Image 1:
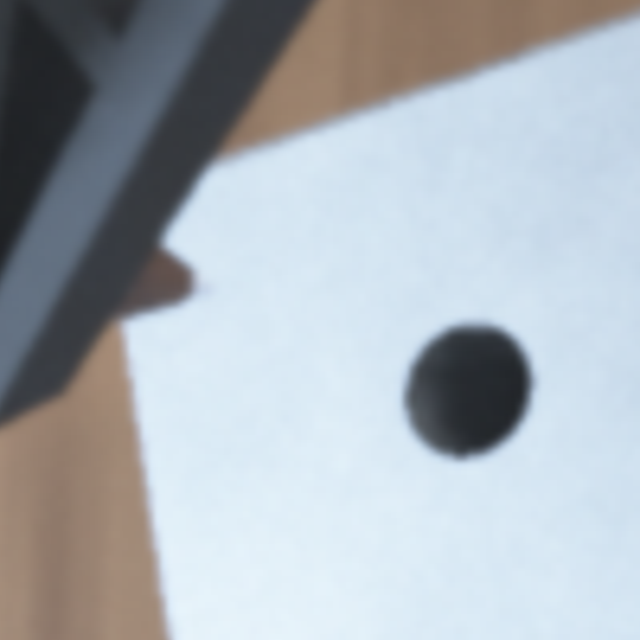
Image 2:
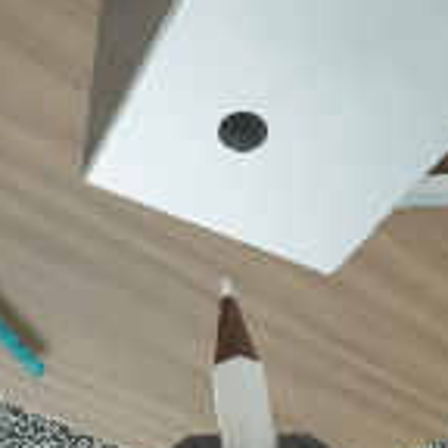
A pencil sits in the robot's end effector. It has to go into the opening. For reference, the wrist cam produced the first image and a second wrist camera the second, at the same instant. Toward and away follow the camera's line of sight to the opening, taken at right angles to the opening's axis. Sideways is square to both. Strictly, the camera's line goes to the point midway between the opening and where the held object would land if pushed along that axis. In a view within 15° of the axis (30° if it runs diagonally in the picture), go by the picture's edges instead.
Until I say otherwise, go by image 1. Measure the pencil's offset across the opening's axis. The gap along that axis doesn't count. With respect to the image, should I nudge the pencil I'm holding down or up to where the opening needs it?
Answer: down

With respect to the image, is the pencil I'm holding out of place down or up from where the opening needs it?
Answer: up

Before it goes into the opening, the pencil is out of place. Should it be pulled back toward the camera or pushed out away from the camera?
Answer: Pulled back

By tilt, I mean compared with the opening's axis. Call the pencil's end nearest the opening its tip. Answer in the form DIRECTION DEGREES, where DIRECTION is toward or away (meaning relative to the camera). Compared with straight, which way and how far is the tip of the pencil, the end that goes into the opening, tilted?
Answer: away 5

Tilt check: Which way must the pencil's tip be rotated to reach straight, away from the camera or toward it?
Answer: The tip must be rotated 5° toward the camera.
